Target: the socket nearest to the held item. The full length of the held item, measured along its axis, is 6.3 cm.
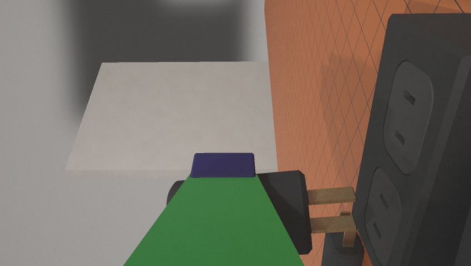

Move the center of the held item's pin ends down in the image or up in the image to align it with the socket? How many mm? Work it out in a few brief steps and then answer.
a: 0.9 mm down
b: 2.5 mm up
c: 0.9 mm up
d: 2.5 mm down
Leading end at (355, 208), socket at (380, 216)
Gap along the axis ≈ 8.5 mm
Pushed straight in, it lands at (380, 208)
Its miss has a component of 7.7 px up in the image
Scale that way ≈ 3.03 px/mm
Offset = 7.7 / 3.03 = 2.5 mm
Answer: d
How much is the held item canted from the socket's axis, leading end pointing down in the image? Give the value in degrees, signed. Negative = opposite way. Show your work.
Leading end at (355, 208)
20 mm back along its center line: (295, 212)
If it were straight, that would be at (296, 208)
The difference has a component of 4.0 px down in the image
At about 2.97 px/mm, that's 4.0 / 2.97 = 1.3 mm
Its back end leans asin(1.3 / 20) = 4° that way, so its leading end points up in the image
Answer: -4
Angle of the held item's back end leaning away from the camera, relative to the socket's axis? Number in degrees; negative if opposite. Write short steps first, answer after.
If it were straight, the held item would be seen about 72° from end-on
It's seen about 82° from end-on
Its back end leans 82 - 72 = 10° farther from the camera, so its leading end points closer to the camera
Answer: 10
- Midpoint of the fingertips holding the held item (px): (225, 208)
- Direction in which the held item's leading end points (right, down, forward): [0.98, -0.11, -0.15]
